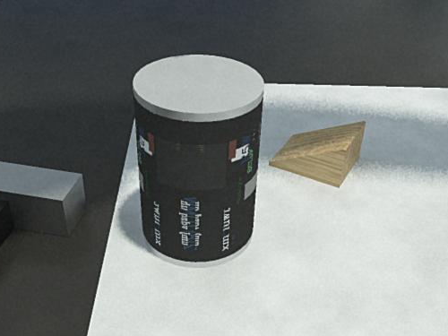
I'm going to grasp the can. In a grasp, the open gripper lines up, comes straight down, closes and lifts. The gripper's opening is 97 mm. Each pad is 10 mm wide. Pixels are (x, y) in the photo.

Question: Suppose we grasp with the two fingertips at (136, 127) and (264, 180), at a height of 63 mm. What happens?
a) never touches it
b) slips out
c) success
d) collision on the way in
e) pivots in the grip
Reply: c
